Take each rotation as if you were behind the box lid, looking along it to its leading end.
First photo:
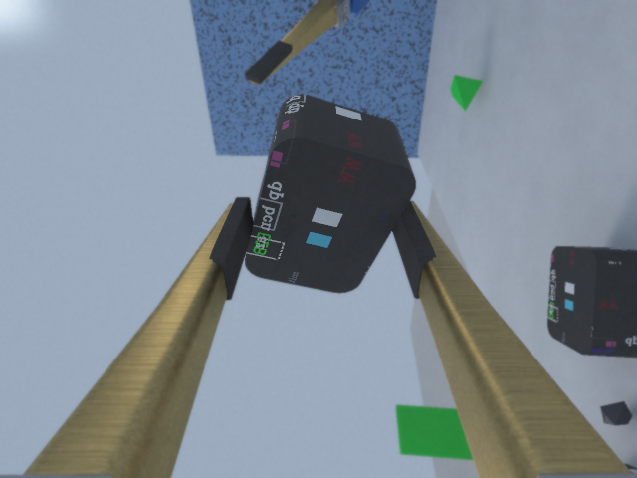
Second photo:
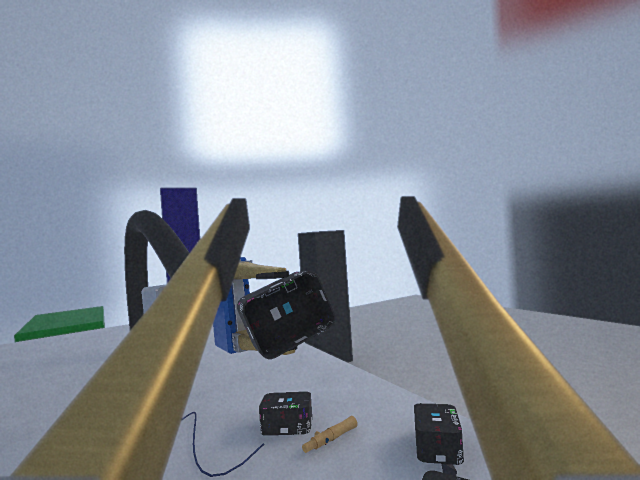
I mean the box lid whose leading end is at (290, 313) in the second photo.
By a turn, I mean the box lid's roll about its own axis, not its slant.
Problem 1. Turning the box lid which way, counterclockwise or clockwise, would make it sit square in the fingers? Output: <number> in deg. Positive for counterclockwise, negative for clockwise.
18

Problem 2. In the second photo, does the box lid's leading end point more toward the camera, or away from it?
Toward

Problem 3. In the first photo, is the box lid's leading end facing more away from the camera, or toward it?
Away

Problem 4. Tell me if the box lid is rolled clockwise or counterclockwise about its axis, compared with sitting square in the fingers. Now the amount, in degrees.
18° clockwise
